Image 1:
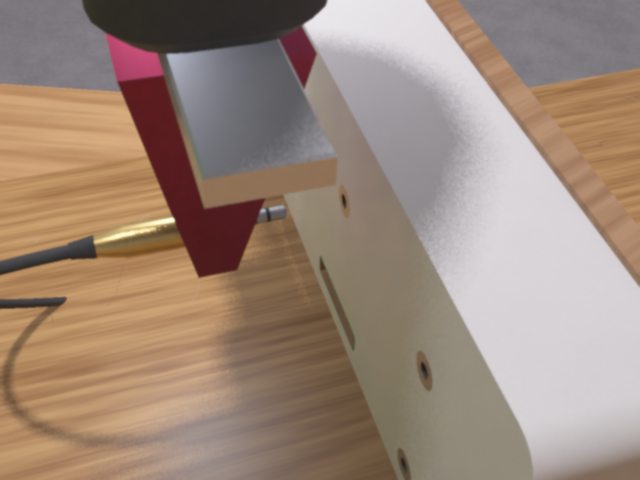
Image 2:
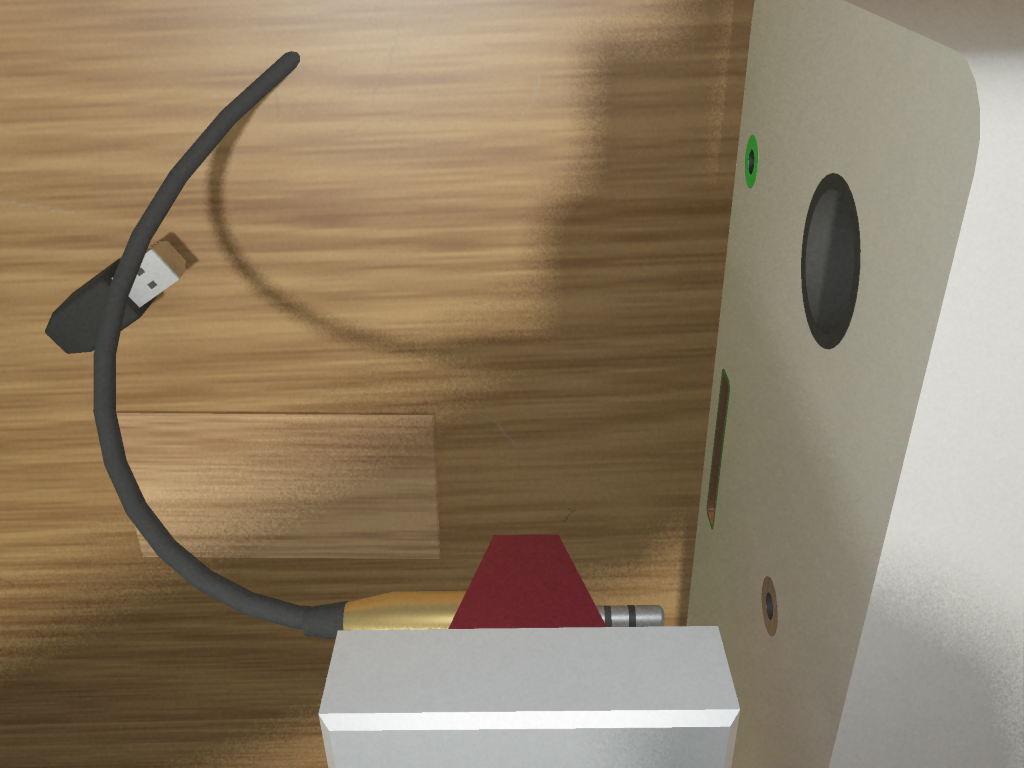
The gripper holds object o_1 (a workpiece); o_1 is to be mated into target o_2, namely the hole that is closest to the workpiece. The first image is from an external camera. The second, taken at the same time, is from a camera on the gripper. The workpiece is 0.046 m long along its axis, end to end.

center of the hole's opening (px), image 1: (344, 201)
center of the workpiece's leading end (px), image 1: (285, 211)
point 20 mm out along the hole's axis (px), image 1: (267, 215)
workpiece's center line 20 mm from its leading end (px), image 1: (206, 226)
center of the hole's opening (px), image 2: (769, 606)
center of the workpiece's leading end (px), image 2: (663, 617)
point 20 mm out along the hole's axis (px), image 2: (633, 607)
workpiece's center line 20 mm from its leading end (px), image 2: (526, 618)
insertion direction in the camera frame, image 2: [1.00, -0.02, -0.01]
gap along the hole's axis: 15.6 mm
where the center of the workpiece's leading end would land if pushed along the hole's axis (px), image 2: (770, 615)
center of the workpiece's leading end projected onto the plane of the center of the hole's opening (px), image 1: (345, 200)
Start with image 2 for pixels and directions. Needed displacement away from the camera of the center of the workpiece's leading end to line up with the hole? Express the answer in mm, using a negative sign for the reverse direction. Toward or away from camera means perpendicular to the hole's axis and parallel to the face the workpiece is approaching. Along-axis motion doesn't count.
0.1
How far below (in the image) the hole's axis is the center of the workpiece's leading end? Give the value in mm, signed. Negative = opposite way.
1.4
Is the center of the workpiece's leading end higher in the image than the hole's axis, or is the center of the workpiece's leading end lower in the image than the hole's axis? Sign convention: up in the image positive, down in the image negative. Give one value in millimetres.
-1.4
